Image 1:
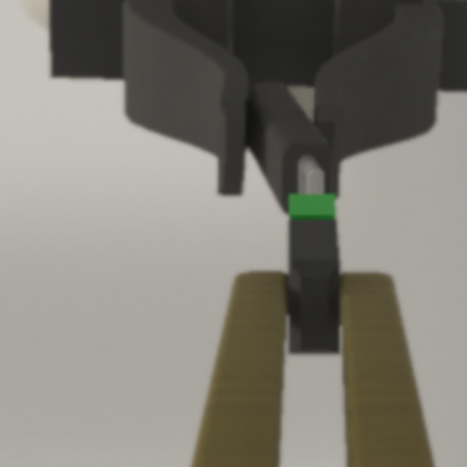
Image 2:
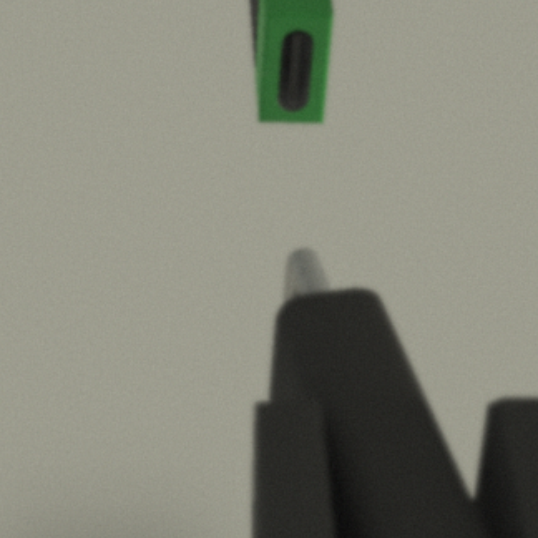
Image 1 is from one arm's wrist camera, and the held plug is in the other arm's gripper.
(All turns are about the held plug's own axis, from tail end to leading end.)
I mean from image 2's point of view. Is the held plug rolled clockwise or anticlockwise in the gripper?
clockwise
